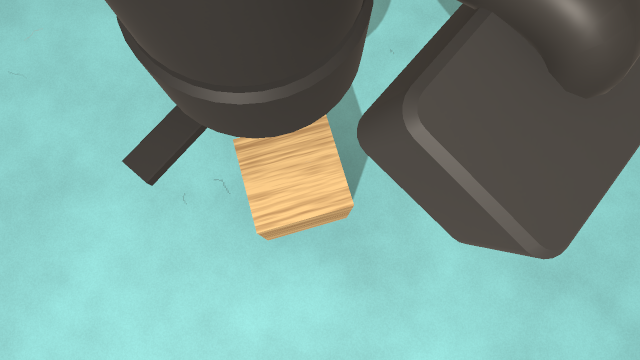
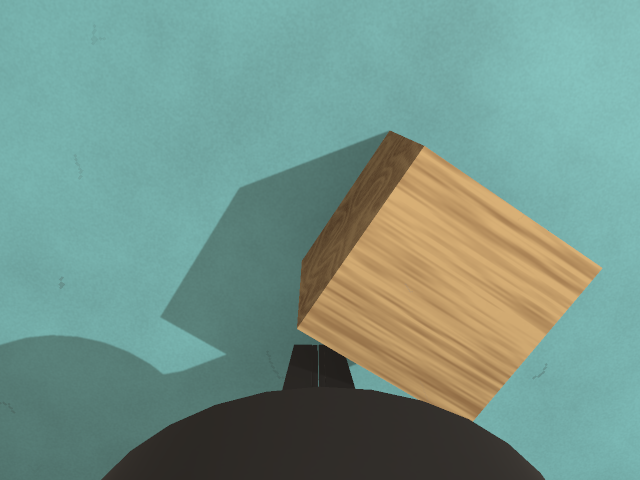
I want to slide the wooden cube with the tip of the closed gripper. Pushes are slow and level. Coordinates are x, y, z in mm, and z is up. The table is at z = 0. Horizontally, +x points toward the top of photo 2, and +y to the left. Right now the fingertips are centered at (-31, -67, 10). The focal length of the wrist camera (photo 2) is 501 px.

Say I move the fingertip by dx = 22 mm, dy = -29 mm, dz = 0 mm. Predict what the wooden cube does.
It slides, and turns counterclockwise by about 35° (seen from above).

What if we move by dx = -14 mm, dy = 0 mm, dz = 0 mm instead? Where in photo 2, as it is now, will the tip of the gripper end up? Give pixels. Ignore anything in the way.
(318, 421)

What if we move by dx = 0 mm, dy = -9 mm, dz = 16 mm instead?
(356, 412)

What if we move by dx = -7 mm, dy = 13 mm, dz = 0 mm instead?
(272, 398)

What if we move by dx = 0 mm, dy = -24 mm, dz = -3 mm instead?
(402, 370)
